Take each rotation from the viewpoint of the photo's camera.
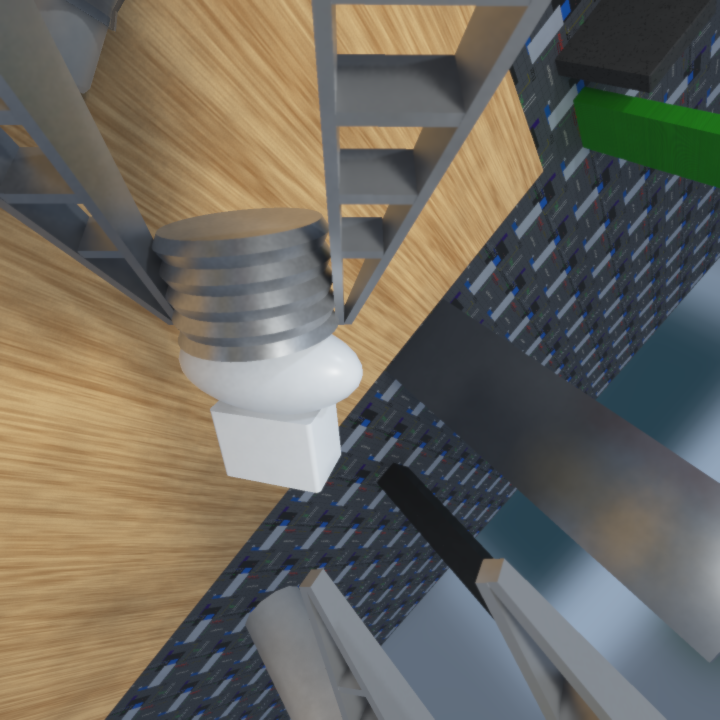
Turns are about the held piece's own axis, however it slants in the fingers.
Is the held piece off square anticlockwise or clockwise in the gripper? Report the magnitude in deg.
19.1° clockwise
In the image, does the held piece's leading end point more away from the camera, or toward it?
away
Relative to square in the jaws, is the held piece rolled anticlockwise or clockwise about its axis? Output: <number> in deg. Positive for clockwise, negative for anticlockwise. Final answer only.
19.1
